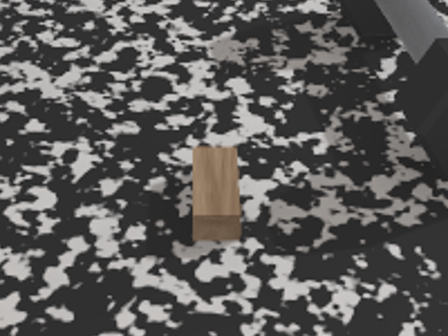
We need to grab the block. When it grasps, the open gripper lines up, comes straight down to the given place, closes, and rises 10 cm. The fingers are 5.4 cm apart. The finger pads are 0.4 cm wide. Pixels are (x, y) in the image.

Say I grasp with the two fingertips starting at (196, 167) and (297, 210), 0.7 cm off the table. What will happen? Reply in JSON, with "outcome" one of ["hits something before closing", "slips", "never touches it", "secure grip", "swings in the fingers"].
{"outcome": "hits something before closing"}
